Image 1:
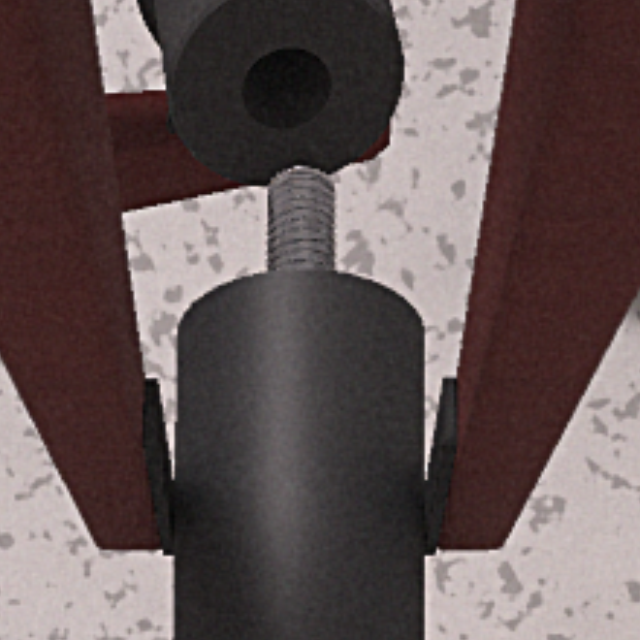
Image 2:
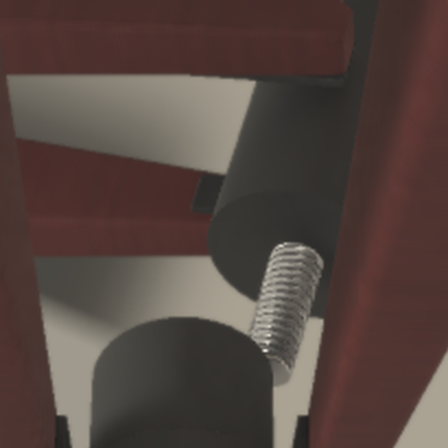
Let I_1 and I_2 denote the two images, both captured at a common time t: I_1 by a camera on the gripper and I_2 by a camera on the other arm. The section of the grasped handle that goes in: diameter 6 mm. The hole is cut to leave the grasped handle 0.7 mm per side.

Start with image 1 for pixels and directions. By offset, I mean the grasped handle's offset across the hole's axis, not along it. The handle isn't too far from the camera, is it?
Yes, it is.

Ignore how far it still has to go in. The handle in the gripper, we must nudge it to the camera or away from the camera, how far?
To the camera, 8.9 mm.

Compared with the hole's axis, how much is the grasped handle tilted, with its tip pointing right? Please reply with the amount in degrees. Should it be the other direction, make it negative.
10

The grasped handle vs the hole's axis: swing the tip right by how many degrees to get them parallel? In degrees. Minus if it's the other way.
-10

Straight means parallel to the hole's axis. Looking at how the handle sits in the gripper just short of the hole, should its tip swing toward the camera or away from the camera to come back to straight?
Its tip should swing 15° away from the camera.

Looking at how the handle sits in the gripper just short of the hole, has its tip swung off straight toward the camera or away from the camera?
Its tip has swung 15° toward the camera.
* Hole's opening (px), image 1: x=286, y=89
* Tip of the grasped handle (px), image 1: x=301, y=187
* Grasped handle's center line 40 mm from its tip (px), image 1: x=298, y=627
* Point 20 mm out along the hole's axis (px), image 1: x=318, y=259
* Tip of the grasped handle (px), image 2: x=264, y=372
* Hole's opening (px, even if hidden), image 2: x=182, y=380
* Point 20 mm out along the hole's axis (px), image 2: x=183, y=242
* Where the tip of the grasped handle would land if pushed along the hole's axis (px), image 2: x=264, y=378
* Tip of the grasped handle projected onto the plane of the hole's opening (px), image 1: x=300, y=179
